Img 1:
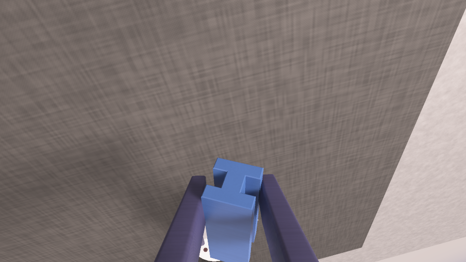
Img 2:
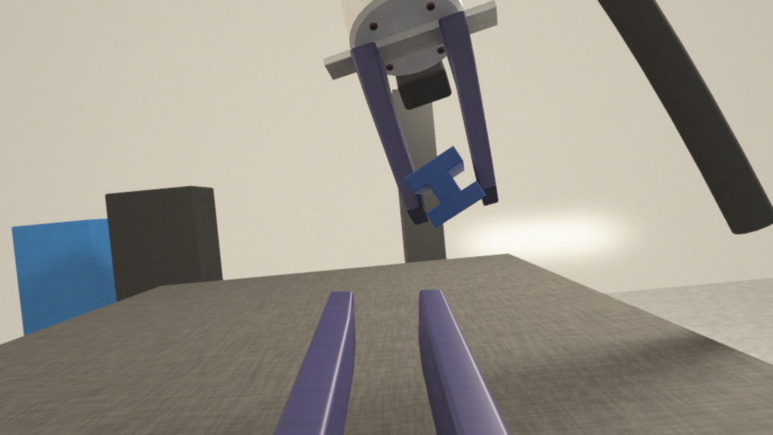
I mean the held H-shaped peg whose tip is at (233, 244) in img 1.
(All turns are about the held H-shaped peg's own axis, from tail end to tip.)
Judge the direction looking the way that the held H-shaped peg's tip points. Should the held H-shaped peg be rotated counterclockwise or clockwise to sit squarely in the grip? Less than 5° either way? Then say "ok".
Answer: counterclockwise
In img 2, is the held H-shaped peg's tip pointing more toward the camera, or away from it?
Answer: toward
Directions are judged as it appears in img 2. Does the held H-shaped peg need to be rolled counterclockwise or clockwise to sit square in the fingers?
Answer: clockwise
